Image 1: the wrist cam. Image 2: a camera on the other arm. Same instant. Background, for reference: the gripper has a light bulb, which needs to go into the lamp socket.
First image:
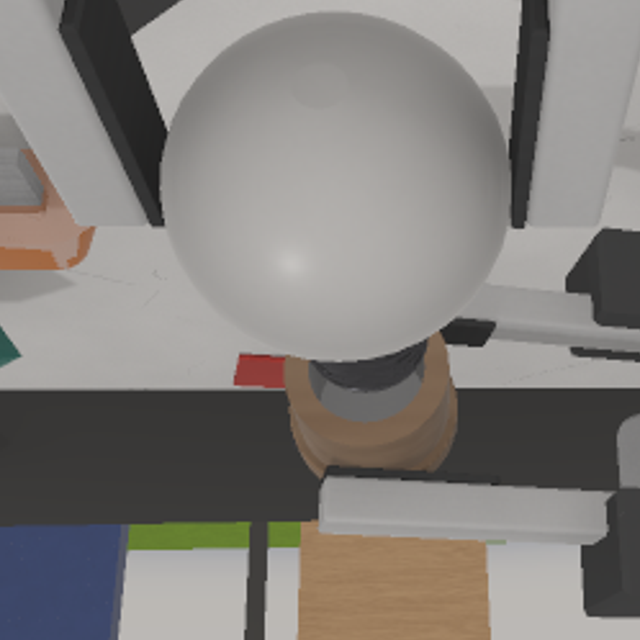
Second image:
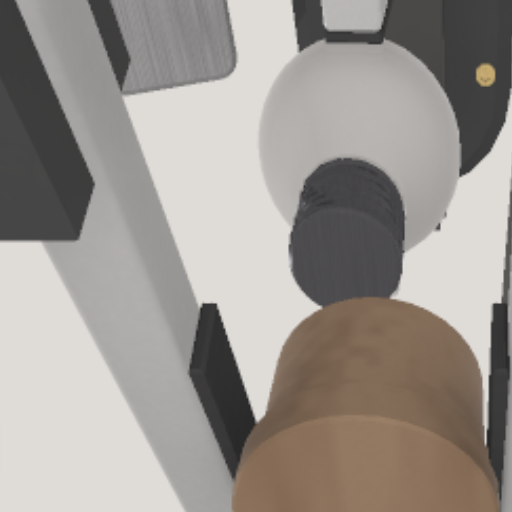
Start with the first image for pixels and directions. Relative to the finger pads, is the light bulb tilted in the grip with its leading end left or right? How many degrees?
0°
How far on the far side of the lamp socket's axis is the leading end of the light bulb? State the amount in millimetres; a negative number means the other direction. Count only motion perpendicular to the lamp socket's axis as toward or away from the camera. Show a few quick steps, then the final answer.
The first image: leading end at (368, 336), lamp socket at (366, 367)
The second image: leading end at (345, 265), lamp socket at (380, 391)
Let g be the gap along the axis, d the offset away from the first image's camera, and s the offset to the right in the first image
s ≈ 1.0 mm
In the first image it looks 4.0 mm out along the axis: 0.39 g + 0.92 d - 0.01 s = 4.0
In the second image it looks 17.1 mm out along the axis: 0.6 g - 0.02 d + 0.8 s = 17.1
Solving: g = 26.9 mm, d = -7.1 mm
Answer: -7.1
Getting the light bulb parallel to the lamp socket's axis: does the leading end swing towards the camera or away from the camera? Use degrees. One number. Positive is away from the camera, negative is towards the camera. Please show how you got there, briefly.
If it were straight, the light bulb would be seen about 24° from end-on
It's seen about 24° from end-on
Its rear end leans 24 - 24 = 0°
Answer: 0
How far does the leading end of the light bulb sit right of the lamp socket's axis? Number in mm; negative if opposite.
1.0
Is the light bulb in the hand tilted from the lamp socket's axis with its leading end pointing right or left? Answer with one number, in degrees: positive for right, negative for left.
1
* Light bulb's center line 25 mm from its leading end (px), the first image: (351, 249)
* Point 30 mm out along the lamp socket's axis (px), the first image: (351, 281)
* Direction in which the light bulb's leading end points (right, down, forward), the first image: [-0.02, 0.43, 0.90]
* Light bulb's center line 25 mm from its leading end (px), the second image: (356, 187)
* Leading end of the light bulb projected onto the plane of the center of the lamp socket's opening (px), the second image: (326, 376)
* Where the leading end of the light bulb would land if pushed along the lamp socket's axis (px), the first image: (379, 406)
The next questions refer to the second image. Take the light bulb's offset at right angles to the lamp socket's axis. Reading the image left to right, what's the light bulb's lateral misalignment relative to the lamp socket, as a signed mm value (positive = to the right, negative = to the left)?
-7.0 mm
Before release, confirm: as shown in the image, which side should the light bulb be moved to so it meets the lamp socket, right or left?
Right
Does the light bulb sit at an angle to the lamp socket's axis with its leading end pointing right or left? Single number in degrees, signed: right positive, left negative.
1
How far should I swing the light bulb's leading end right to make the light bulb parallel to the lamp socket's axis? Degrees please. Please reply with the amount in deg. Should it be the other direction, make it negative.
-1
